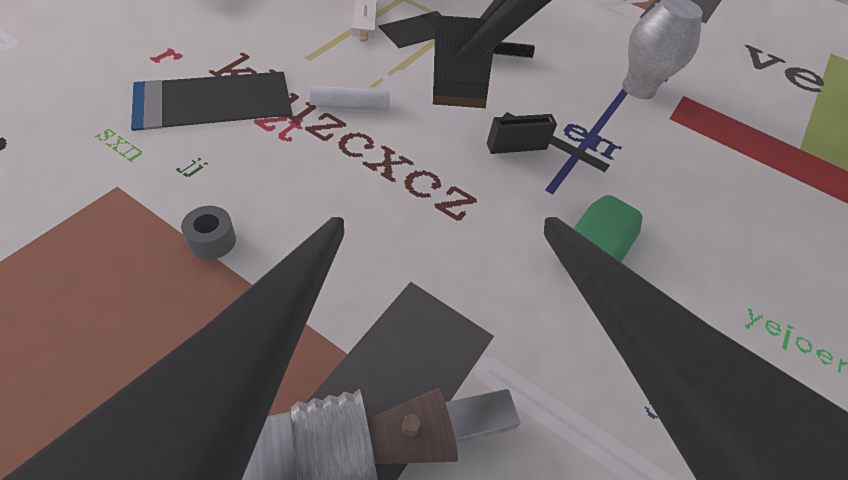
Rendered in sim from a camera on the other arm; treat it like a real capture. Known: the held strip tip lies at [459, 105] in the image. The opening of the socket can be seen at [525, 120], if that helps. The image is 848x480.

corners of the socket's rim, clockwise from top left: [499, 120], [549, 117], [551, 121], [501, 124]
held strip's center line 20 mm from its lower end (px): [463, 55]
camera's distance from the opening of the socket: 19.9 cm
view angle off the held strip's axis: 50.3 deg
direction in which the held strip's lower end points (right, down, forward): [-0.01, 0.58, 0.81]
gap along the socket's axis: 7.3 mm
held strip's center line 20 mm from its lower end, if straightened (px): [469, 54]
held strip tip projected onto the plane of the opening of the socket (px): [455, 121]

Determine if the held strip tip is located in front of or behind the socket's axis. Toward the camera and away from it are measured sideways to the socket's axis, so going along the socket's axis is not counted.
in front

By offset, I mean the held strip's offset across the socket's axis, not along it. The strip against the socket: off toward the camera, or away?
toward the camera

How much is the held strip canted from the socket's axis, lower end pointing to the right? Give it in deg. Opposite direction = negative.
5.3

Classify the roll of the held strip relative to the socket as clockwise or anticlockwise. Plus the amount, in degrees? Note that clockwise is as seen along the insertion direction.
18.1 deg clockwise

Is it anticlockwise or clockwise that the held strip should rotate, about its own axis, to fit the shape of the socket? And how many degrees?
18.1 deg anticlockwise

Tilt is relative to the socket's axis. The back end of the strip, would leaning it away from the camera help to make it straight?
Yes
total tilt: 5.8 deg
